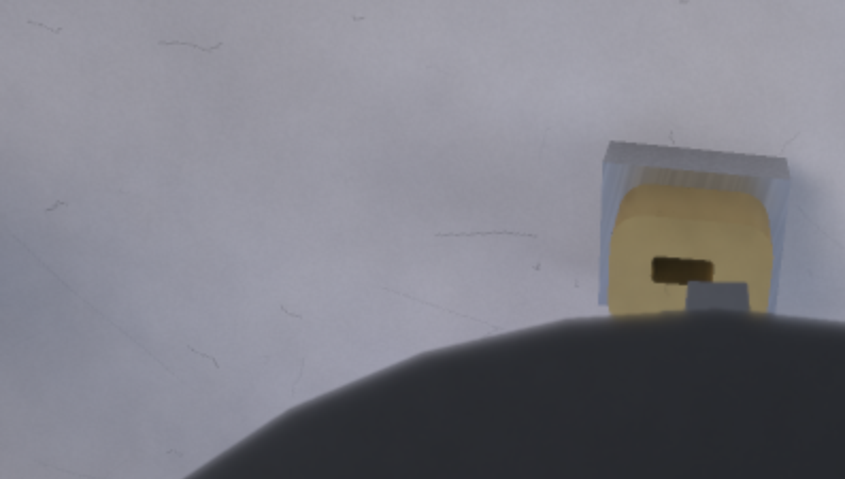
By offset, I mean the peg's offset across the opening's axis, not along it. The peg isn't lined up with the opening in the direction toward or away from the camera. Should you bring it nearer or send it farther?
Farther

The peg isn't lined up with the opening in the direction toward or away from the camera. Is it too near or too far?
Too near

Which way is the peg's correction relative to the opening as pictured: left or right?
Left

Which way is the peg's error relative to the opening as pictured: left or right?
Right

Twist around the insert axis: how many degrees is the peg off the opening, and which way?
3.8°, counterclockwise

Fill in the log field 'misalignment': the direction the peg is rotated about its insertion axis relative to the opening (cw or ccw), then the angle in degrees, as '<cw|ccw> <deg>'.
ccw 3.8

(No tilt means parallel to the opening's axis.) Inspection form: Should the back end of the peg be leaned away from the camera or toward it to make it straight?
The back end should be leaned 6.3° away from the camera.

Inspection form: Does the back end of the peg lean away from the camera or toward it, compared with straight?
The back end leans 6.3° toward the camera.
